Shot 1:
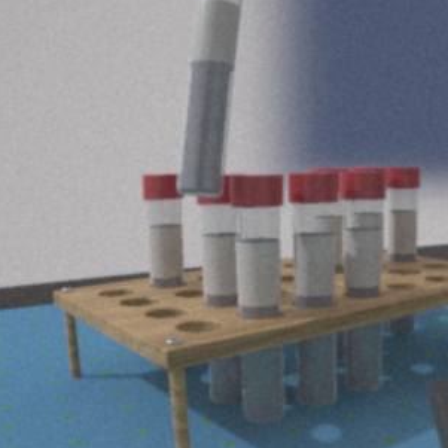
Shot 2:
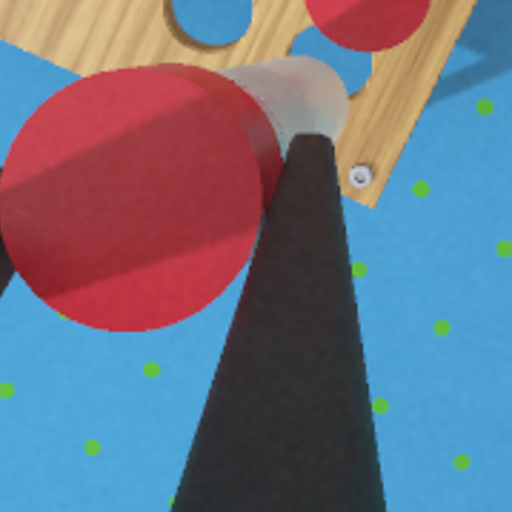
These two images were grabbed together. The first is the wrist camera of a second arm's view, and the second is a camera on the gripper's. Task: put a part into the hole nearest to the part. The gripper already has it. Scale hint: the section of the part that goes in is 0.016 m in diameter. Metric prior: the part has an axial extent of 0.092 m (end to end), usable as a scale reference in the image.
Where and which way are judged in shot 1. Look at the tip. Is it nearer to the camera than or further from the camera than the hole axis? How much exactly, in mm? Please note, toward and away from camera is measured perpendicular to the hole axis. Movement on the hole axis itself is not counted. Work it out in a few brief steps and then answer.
Shot 1: tip at (199, 194), hole at (199, 325)
Shot 2: tip at (298, 106), hole at (329, 64)
Let g be the gap along the axis, d the offset away from shot 1's camera, and s the offset to the right in shot 1
s ≈ 2.0 mm
In shot 1 it looks 44.7 mm out along the axis: 0.97 g + 0.25 d = 44.7
In shot 2 it looks -1.8 mm across the axis (right is positive): -0.87 d + 0.5 s = -1.8
Solving: g = 45.3 mm, d = 3.2 mm
So: 3.2 mm further

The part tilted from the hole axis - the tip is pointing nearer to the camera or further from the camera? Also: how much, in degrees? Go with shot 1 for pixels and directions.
9° nearer

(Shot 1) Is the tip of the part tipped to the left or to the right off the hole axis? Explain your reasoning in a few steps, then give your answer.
Tip at (199, 194)
50 mm back along its center line: (213, 55)
If it were straight, that would be at (198, 49)
The difference has a component of 15.6 px to the right
At about 2.87 px/mm, that's 15.6 / 2.87 = 5.4 mm
Its back end leans asin(5.4 / 50) = 6° that way, so its tip points to the left
So: left
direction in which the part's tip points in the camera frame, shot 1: [-0.06, 1.00, 0.02]
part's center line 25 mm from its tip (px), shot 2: (273, 120)
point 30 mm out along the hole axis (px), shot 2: (311, 104)
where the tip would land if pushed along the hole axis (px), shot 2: (328, 45)
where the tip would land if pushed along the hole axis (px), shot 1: (205, 323)
